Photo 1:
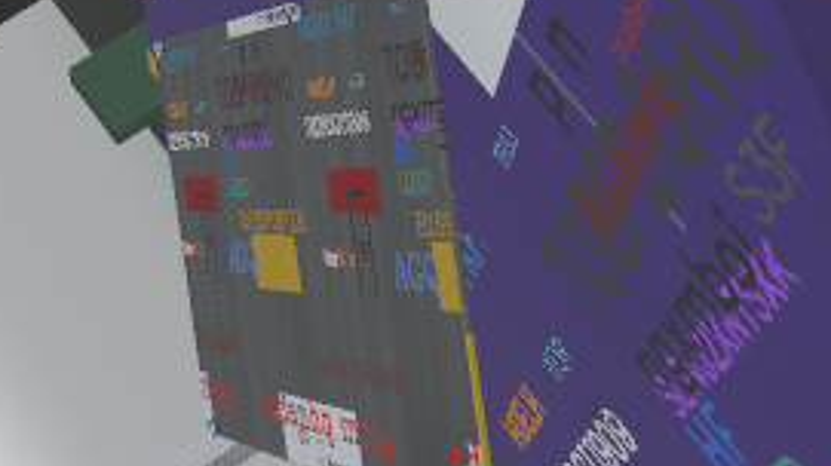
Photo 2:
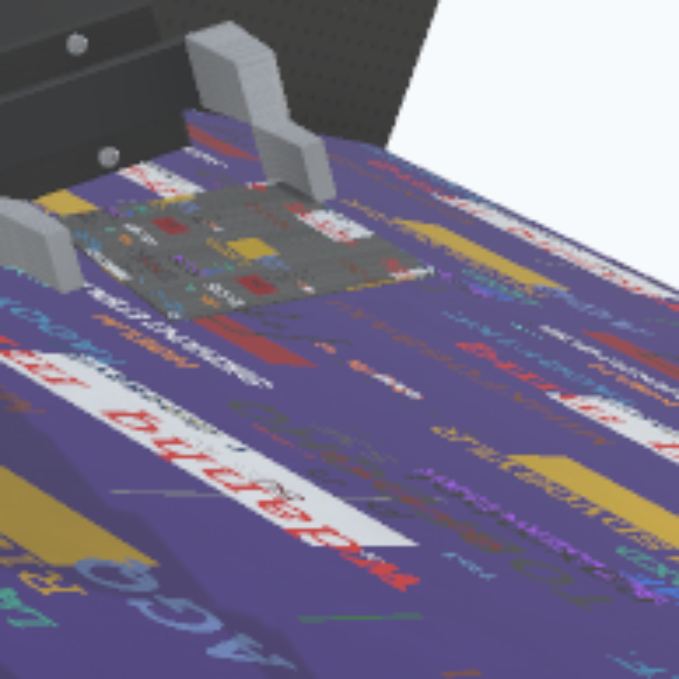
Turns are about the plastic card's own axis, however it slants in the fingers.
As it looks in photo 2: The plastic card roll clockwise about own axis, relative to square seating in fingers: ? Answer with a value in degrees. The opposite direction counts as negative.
9
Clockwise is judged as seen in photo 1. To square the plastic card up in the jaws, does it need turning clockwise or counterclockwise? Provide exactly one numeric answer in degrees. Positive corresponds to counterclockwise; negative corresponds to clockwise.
-9
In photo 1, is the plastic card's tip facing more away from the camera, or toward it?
away
